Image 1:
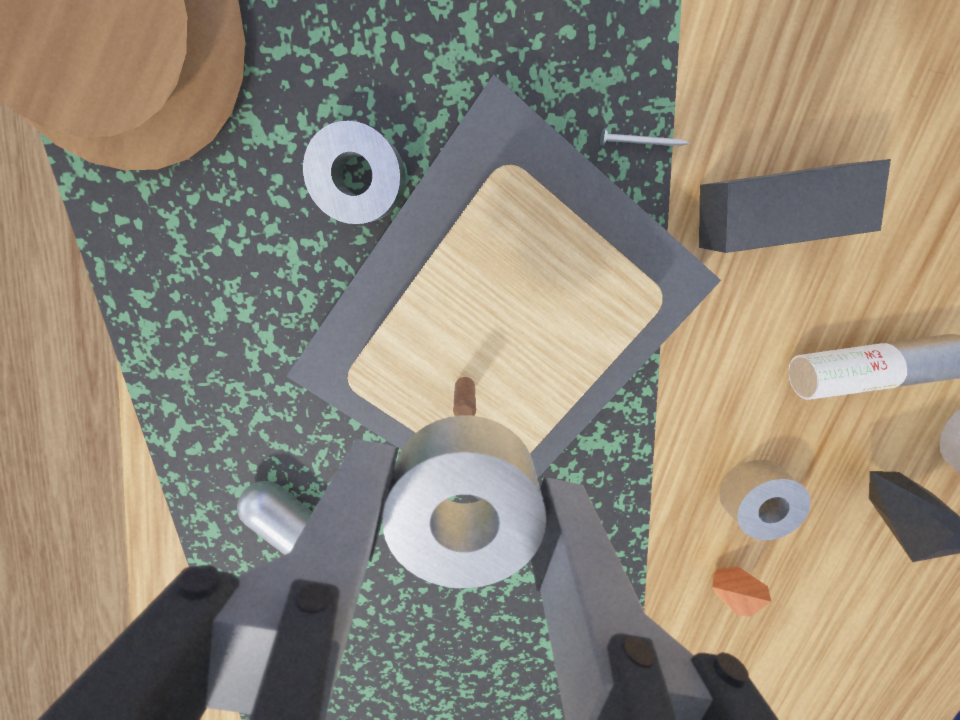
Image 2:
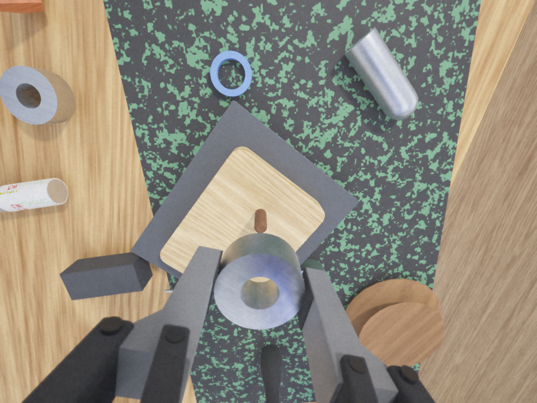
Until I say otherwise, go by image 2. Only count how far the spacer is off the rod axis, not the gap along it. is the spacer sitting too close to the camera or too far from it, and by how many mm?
too far from the camera, 1 mm
